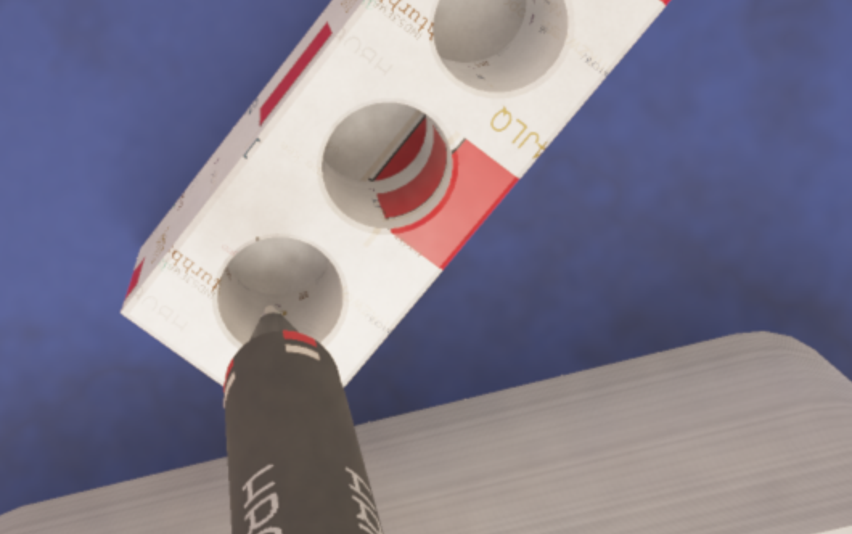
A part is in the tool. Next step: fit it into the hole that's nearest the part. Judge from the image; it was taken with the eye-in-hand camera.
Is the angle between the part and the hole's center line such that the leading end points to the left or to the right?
left
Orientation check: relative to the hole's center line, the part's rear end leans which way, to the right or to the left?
right
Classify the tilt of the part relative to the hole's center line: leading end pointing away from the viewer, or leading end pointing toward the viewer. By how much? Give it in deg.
toward, 1°
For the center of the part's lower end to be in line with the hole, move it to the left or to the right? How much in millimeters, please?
right, 1.9 mm
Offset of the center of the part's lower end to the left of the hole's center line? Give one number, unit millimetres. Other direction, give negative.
1.9
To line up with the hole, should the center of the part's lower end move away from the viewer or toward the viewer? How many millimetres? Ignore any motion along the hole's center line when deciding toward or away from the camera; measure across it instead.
away, 0.4 mm
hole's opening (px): (280,299)
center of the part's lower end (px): (270,310)
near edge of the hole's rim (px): (277,238)
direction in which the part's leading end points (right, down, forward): [-0.01, -0.26, 0.97]
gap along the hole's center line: 6.6 mm
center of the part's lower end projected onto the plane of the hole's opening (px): (269,297)
